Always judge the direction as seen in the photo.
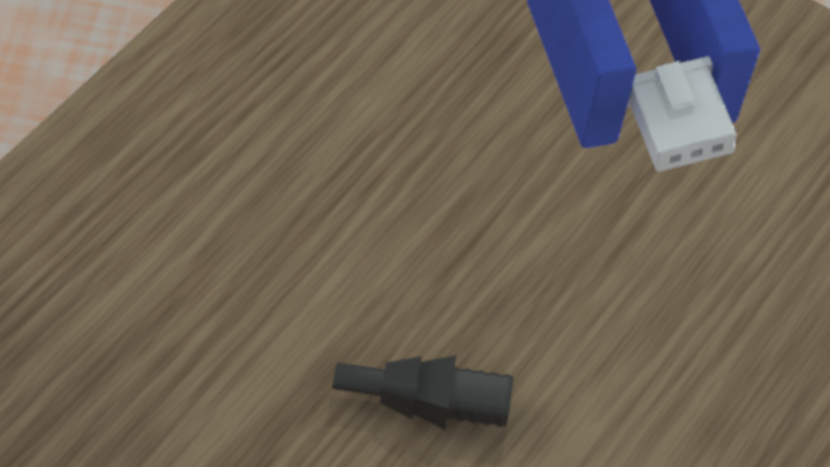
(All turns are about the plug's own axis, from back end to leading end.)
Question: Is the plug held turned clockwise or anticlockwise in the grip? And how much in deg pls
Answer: 8° anticlockwise
